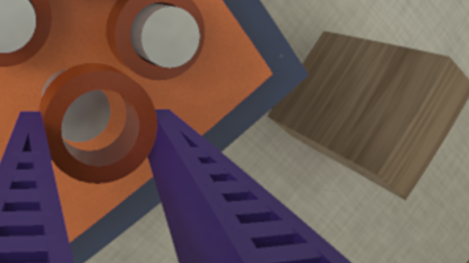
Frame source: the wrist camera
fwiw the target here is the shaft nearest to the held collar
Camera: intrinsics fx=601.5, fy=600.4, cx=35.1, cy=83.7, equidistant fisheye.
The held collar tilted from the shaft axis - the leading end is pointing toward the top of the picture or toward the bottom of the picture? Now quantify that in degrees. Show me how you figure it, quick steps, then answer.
Leading end at (91, 115)
10 mm back along its center line: (99, 127)
If it were straight, that would be at (100, 127)
The difference has a component of 0.4 px toward the top of the picture
At about 5.13 px/mm, that's 0.4 / 5.13 = 0.1 mm
Its rear end leans asin(0.1 / 10) = 1° that way, so its leading end points toward the bottom of the picture
Final answer: Down, 1°
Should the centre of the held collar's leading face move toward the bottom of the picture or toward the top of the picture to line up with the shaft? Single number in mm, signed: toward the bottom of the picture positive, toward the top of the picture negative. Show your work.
Leading end at (91, 115), shaft at (80, 112)
Gap along the axis ≈ 8.4 mm
Pushed straight on, it lands at (84, 107)
Its miss has a component of 5.3 px toward the top of the picture
Scale that way ≈ 4.47 px/mm
Offset = 5.3 / 4.47 = 1.2 mm
Final answer: 1.2
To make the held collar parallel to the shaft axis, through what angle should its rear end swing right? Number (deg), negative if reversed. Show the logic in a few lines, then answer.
Leading end at (91, 115)
10 mm back along its center line: (99, 127)
If it were straight, that would be at (100, 127)
The difference has a component of 0.4 px left
At about 5.21 px/mm, that's 0.4 / 5.21 = 0.1 mm
Its rear end leans asin(0.1 / 10) = 1° that way, so its leading end points right
Final answer: 1
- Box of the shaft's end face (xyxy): [49, 82, 110, 142]
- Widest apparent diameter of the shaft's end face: 61 px
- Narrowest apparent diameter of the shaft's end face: 59 px
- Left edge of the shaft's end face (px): (49, 113)
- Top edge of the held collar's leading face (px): (92, 62)
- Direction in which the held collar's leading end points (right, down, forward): [-0.08, -0.17, 0.98]
